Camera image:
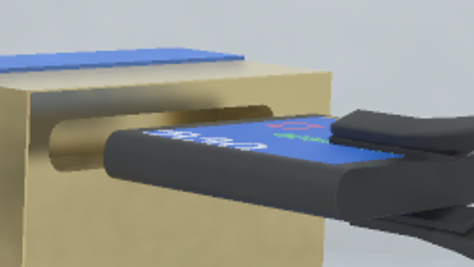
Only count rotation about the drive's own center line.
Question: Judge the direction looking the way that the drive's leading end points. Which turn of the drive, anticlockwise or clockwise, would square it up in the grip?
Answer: Anticlockwise
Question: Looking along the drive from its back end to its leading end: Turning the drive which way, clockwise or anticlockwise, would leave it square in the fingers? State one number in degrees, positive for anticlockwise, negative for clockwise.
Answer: 18.1
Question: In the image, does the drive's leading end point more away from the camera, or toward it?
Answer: Away
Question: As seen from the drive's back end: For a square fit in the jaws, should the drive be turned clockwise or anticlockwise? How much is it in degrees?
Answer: Anticlockwise, 18.1°
